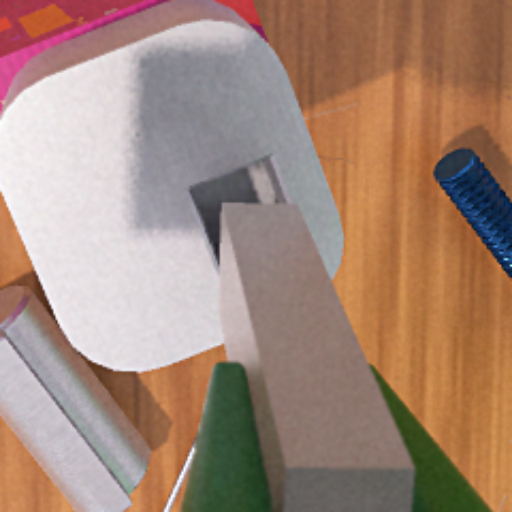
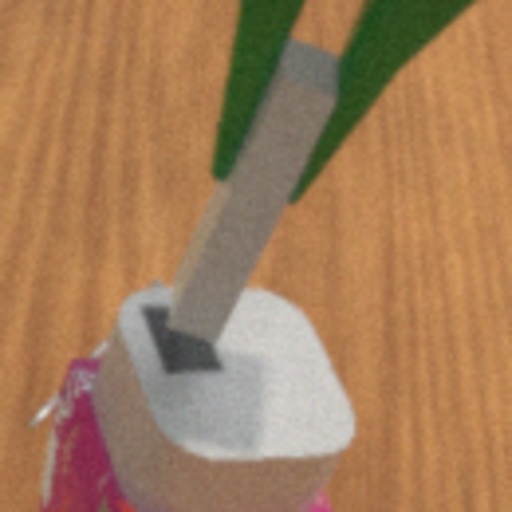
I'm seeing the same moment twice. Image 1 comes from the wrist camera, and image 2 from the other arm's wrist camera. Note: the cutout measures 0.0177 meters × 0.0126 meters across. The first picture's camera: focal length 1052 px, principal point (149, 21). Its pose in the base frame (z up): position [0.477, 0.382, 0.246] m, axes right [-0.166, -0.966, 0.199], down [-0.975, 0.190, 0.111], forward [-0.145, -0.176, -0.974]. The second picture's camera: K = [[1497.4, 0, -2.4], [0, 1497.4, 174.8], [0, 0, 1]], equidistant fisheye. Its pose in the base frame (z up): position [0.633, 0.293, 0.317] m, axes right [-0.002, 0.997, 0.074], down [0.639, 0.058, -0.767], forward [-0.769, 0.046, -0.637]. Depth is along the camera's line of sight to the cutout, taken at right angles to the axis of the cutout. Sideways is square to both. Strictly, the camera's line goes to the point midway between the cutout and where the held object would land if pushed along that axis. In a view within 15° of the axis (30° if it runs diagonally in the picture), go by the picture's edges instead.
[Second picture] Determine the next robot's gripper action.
Tilt the held rectangular piece's back end 3° left, pivoting on its tip. Turn it 22° counterclockwise, as seen from its back end. Move the held rectangular piece 1.3 mm to the near side. Then guide it straight in.

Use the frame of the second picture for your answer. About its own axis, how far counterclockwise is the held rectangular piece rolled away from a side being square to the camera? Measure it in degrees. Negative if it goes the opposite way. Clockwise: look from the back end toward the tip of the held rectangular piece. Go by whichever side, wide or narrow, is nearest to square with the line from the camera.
12
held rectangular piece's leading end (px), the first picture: (257, 256)
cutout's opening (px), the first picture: (251, 229)
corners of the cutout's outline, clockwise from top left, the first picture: (189, 191), (270, 158), (311, 266), (231, 298)
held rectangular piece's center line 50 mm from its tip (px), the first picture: (322, 475)
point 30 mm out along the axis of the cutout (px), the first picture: (292, 321)
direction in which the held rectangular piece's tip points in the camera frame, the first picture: [-0.02, -0.18, 0.98]
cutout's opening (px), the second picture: (183, 338)
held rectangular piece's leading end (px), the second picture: (195, 309)
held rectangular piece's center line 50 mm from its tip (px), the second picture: (288, 112)
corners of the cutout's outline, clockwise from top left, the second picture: (142, 308), (198, 308), (224, 370), (166, 371)
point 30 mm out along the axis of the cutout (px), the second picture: (228, 227)
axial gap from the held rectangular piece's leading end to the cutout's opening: 7.1 mm
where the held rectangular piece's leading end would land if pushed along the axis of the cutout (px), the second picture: (184, 334)
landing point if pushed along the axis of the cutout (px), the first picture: (249, 237)

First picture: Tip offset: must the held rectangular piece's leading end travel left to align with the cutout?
no

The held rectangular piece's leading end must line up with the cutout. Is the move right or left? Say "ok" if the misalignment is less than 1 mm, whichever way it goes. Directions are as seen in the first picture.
ok
